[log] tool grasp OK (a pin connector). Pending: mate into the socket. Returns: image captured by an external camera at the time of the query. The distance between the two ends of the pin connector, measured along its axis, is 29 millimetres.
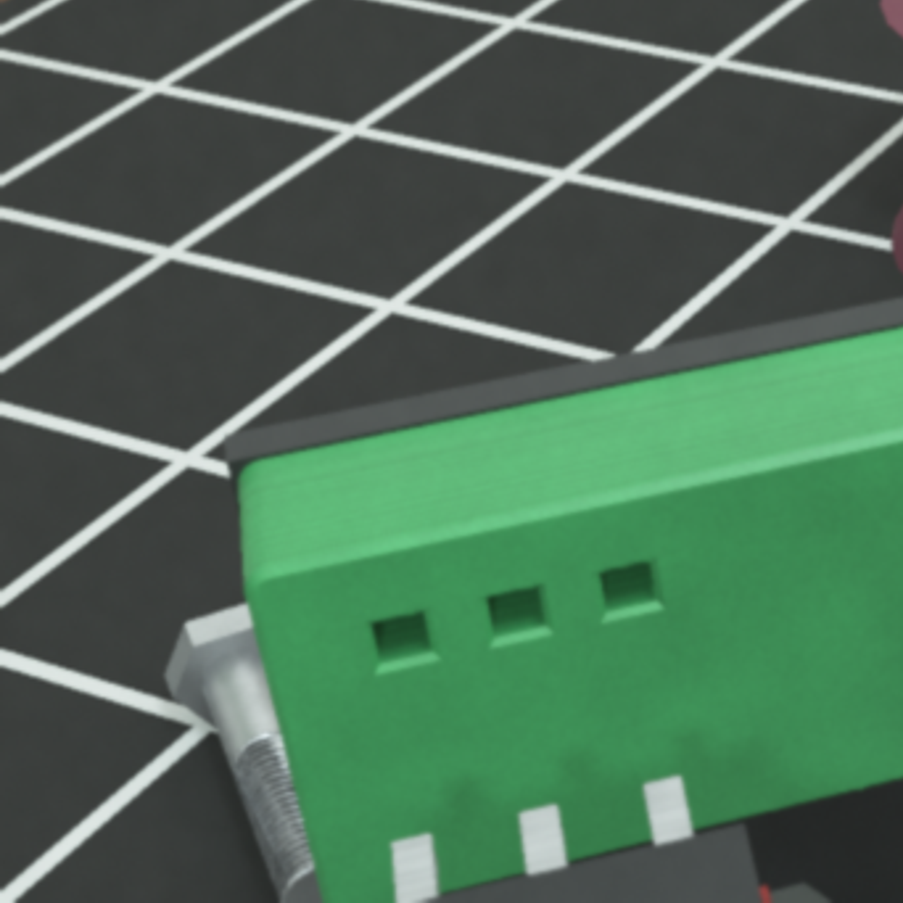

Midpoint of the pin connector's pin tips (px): [541, 823]
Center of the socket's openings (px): [516, 615]
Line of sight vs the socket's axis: 36 degrees
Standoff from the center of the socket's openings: 34.9 mm
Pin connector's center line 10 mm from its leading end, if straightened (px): [553, 889]
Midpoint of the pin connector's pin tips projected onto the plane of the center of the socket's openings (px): [504, 617]
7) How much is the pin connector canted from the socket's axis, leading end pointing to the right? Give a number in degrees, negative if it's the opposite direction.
+1
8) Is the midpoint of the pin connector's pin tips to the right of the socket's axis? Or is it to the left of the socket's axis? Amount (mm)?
Left, 1.3 mm
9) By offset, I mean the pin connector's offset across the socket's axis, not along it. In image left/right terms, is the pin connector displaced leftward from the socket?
Yes
